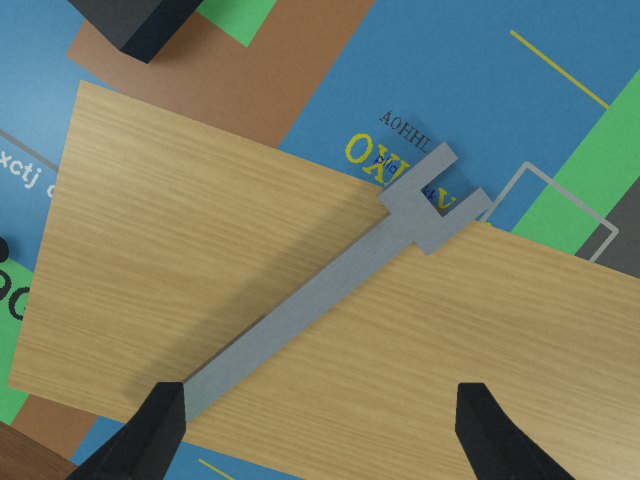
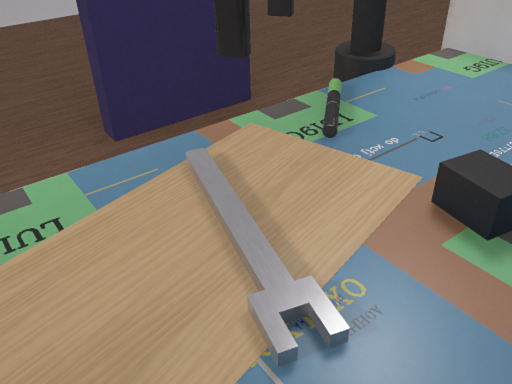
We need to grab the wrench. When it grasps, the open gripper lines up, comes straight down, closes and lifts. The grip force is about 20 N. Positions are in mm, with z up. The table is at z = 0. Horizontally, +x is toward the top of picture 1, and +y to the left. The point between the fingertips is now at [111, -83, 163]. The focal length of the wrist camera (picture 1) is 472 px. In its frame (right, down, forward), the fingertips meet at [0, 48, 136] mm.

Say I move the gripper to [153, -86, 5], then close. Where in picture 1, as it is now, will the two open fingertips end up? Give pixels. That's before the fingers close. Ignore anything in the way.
[261, 198] and [391, 198]

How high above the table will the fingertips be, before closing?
5 mm

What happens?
A finger hits the wrench on the way in.

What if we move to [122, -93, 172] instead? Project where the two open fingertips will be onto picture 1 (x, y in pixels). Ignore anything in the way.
[210, 385] and [504, 385]

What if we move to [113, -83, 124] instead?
[215, 343] and [426, 344]

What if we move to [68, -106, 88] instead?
[286, 402] and [454, 403]

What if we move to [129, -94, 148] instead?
[231, 326] and [480, 327]
